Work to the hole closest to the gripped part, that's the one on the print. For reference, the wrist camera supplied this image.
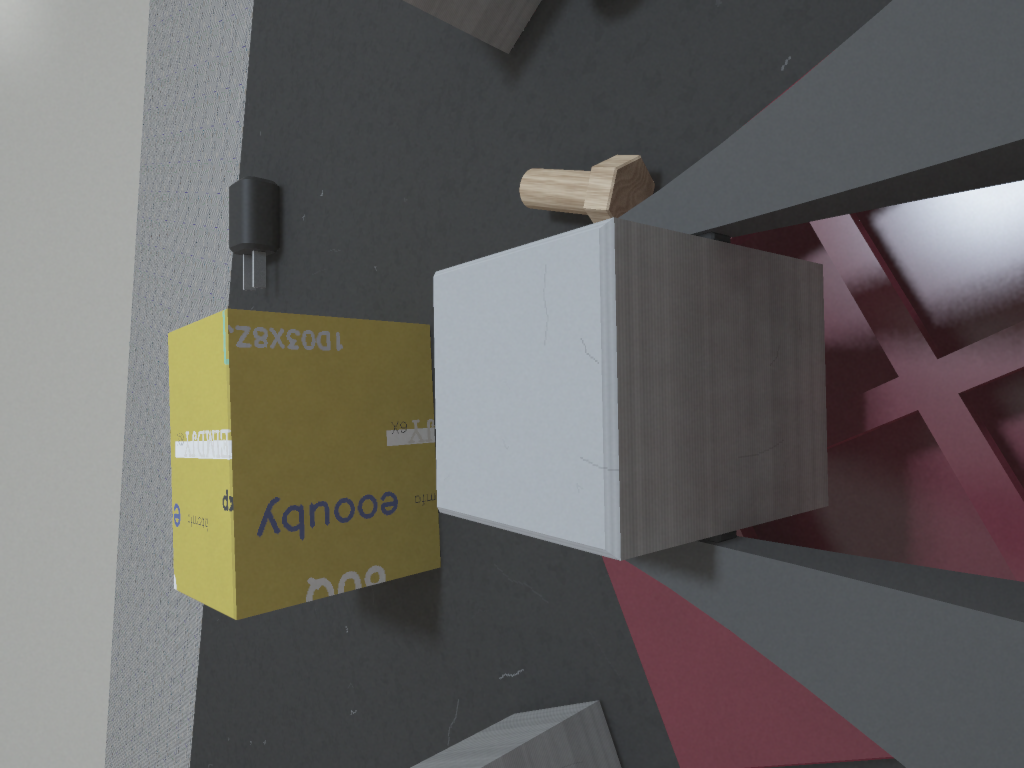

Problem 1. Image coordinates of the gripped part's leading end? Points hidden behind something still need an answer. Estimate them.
(723,386)
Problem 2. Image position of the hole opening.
(749,334)
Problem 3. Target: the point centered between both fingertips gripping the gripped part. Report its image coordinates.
(574,389)
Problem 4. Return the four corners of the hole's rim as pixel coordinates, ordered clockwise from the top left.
(638,303), (793,194), (898,376), (709,462)
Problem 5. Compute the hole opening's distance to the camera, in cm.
13.3 cm
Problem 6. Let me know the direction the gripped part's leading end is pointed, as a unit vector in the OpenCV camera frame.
[0.79, -0.01, 0.62]
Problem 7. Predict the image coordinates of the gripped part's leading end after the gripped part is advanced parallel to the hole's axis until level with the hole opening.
(752,386)
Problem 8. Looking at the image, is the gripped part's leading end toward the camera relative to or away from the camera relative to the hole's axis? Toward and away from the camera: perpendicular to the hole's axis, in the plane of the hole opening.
Toward
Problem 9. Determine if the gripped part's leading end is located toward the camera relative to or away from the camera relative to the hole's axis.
Toward
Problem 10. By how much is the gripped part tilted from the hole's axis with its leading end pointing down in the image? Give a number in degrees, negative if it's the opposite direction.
-1
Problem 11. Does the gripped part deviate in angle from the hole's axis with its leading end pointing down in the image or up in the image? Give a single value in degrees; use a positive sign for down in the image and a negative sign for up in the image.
-1
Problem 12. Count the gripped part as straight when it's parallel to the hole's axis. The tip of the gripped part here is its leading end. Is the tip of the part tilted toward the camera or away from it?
toward
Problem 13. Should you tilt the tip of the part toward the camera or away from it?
away
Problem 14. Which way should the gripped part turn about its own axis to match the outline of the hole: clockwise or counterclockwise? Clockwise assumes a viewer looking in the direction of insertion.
Counterclockwise
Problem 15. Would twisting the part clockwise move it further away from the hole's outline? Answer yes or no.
Yes
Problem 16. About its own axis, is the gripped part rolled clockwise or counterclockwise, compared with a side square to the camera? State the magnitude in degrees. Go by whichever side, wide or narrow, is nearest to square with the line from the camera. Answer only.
0°
